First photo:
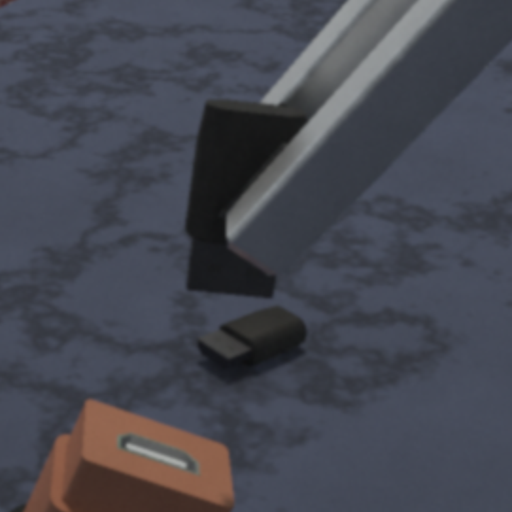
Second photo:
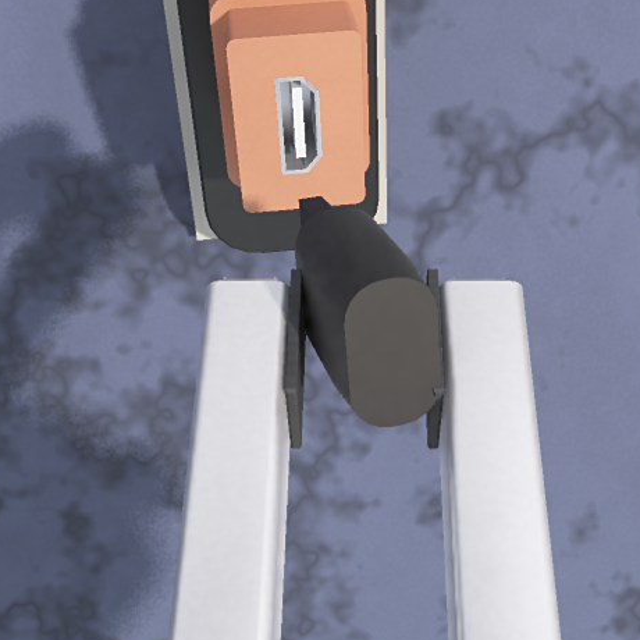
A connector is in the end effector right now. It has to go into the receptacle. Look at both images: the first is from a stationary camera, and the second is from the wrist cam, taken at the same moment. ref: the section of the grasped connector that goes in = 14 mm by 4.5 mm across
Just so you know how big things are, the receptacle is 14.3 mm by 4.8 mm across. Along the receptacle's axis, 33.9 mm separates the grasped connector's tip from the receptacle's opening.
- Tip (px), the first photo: x=228, y=290
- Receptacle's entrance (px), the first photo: x=158, y=452
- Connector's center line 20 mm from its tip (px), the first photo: x=246, y=171
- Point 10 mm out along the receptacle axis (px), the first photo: x=180, y=407
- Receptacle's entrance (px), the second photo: x=299, y=126
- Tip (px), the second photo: x=321, y=252
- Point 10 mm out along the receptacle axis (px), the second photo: x=305, y=162
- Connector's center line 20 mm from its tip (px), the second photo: x=365, y=314
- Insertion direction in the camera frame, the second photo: [-0.13, -0.63, 0.77]
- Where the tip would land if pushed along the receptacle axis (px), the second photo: x=298, y=114
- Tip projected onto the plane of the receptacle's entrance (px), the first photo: x=148, y=448
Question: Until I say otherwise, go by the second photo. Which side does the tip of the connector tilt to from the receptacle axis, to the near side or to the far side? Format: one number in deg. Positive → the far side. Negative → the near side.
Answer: 15
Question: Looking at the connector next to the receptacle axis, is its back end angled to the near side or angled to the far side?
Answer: Near side
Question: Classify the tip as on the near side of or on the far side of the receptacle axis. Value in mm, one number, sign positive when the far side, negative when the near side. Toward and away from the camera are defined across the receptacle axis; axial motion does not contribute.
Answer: -1.8
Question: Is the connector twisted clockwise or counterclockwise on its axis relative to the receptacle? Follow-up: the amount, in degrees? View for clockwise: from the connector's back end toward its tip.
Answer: 0°
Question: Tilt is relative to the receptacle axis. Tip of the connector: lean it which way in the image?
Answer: Right
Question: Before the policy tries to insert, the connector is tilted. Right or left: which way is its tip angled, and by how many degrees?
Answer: Left, 10 degrees
